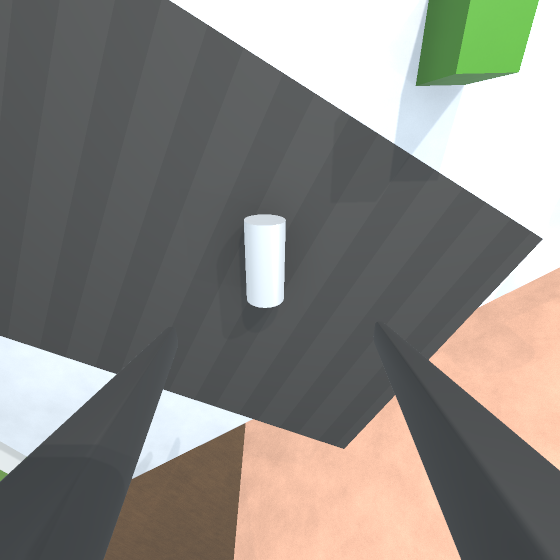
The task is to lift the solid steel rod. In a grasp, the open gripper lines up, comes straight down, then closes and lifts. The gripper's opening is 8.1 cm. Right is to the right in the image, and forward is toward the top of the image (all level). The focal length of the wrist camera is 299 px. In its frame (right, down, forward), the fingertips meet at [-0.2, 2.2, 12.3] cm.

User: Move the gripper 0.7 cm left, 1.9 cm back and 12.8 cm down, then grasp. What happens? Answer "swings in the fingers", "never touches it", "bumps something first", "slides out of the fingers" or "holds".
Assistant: slides out of the fingers

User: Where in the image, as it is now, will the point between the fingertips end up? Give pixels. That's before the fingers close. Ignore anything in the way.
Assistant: [265, 257]

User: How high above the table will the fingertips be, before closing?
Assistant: 2.9 cm

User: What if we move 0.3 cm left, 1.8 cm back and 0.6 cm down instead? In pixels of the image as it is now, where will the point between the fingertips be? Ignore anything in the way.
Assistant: [270, 356]

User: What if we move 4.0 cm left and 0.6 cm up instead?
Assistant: [172, 343]

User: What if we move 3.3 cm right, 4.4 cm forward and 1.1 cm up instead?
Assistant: [381, 239]

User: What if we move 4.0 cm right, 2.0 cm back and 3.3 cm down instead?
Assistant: [349, 324]

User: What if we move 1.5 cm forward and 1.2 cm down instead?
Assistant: [275, 286]

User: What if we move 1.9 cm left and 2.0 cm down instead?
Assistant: [234, 306]

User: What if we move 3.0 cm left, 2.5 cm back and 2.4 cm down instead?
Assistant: [217, 345]

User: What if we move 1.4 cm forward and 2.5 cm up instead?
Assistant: [276, 342]
